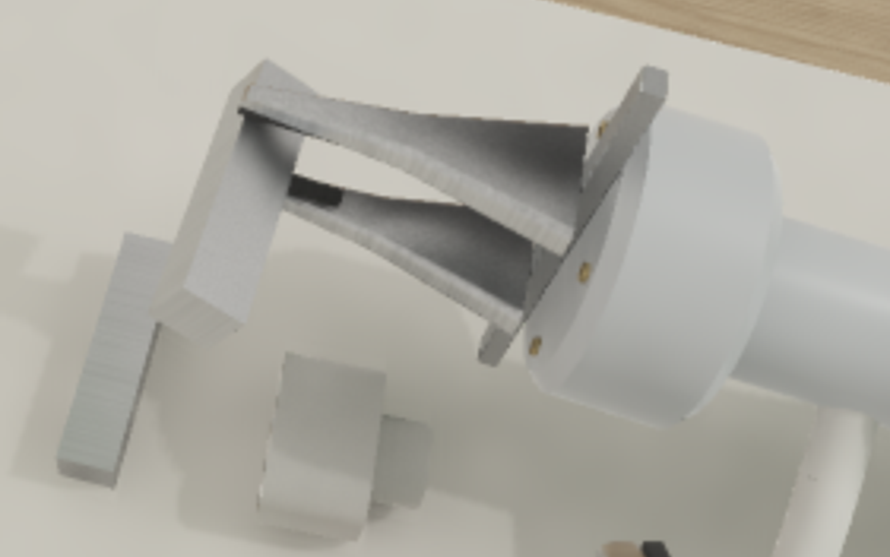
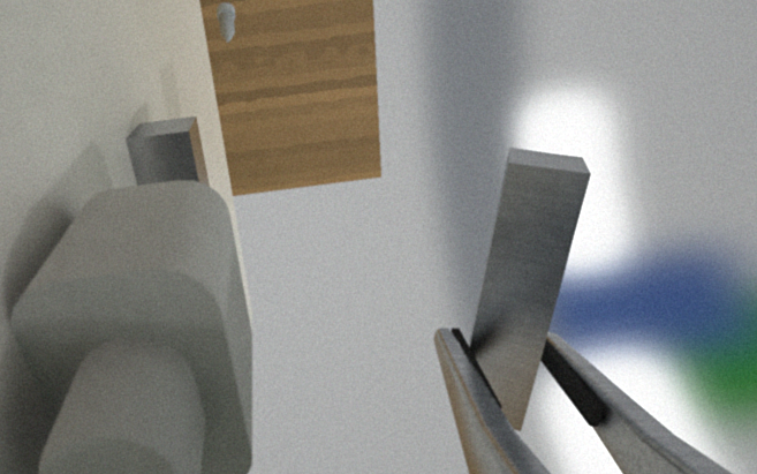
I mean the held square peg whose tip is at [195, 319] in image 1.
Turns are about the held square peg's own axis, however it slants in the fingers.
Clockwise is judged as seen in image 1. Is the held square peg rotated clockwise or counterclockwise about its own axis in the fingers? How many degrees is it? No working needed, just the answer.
23.7° clockwise
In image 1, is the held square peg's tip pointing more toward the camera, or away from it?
toward
